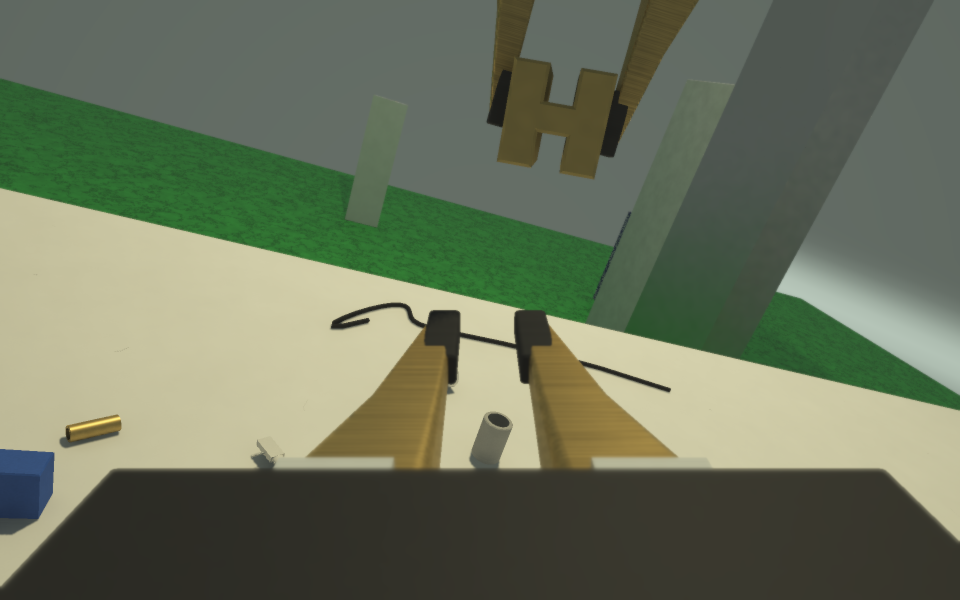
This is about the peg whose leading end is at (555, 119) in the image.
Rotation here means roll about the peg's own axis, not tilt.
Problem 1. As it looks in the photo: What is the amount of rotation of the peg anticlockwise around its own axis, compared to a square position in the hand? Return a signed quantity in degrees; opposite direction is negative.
5.5
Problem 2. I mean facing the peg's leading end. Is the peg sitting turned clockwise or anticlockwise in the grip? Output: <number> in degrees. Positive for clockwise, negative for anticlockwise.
-5.5
